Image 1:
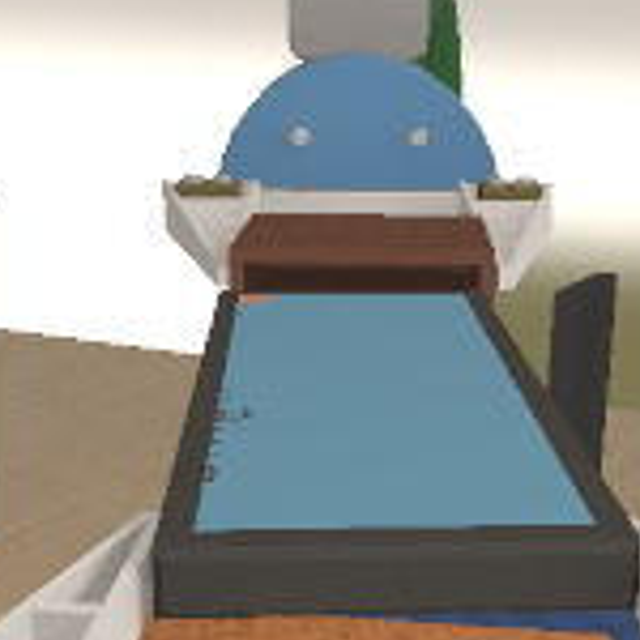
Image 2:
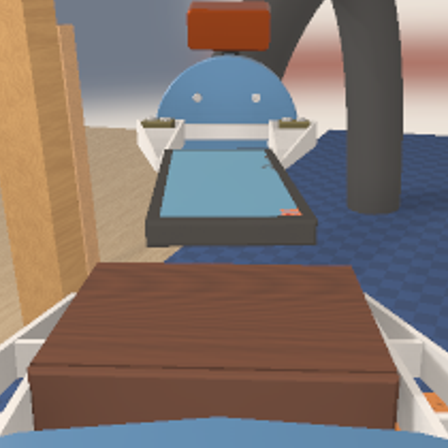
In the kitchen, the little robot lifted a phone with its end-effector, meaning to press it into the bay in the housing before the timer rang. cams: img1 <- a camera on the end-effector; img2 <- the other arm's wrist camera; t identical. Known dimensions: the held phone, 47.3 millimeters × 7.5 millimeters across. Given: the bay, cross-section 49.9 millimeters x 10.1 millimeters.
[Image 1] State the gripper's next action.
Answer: Tilt the phone's rear end 4° left, pivoting on its tip. Shift the phone 3.8 mm down in the image. Then guide it straight in.
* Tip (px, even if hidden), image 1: (350, 308)
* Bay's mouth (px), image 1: (361, 287)
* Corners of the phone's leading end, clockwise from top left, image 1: (225, 294), (474, 293), (473, 322), (226, 323)
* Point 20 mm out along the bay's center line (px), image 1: (358, 309)
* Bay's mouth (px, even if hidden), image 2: (223, 297)
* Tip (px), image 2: (231, 234)
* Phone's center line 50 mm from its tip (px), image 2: (224, 191)
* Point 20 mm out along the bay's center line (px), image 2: (226, 266)
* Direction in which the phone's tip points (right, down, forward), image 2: [0.03, 0.29, -0.96]
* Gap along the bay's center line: 35.4 mm
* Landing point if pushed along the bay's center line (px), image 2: (227, 281)
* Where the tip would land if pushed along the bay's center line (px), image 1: (357, 269)

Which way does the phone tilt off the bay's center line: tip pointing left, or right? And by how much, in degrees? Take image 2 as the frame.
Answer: Right, 4°

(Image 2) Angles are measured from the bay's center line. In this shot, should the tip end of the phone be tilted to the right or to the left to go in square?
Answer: It should be tilted to the left.

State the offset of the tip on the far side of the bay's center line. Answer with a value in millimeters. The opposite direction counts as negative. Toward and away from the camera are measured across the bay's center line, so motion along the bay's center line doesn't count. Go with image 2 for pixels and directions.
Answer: -3.9

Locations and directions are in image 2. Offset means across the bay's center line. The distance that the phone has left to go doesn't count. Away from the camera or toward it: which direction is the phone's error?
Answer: Toward the camera.
